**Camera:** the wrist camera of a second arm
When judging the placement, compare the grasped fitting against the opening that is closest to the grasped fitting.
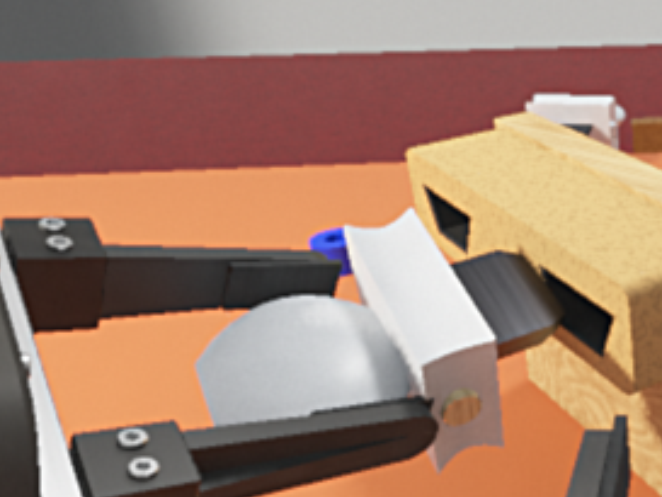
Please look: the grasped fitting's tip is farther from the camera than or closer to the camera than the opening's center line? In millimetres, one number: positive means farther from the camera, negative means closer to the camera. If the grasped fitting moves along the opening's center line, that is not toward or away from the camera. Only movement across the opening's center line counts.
+14.1
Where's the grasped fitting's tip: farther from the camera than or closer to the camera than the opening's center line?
Farther
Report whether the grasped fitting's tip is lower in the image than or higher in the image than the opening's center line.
Higher
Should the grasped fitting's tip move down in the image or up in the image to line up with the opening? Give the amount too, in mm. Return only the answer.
Down, 7.9 mm
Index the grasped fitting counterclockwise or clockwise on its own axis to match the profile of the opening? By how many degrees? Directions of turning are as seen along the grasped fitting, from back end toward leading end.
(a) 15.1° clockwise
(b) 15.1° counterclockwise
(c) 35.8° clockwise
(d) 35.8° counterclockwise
b
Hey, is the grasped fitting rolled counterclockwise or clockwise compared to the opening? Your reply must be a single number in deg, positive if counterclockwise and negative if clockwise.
-15.1
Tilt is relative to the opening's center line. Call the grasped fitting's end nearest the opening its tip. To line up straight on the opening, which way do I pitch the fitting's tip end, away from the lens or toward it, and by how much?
Away from the lens, 5.2°
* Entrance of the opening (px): (577,314)
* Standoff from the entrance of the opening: 1.1 mm
